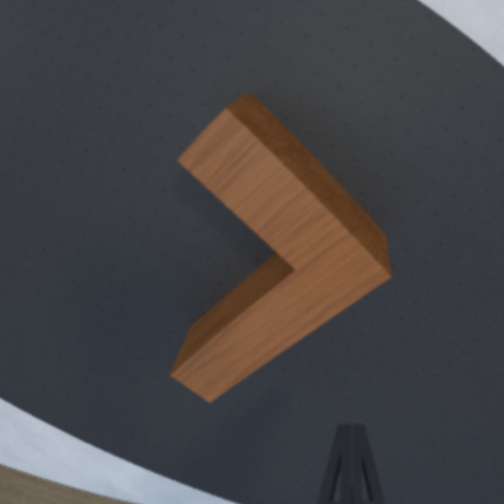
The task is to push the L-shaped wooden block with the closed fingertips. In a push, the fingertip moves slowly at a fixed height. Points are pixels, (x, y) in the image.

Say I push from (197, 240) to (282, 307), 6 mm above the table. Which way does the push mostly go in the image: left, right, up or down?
right

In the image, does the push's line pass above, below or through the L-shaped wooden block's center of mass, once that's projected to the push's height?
Below it

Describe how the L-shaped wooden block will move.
It slides, and turns counterclockwise by about 25° (seen from above).
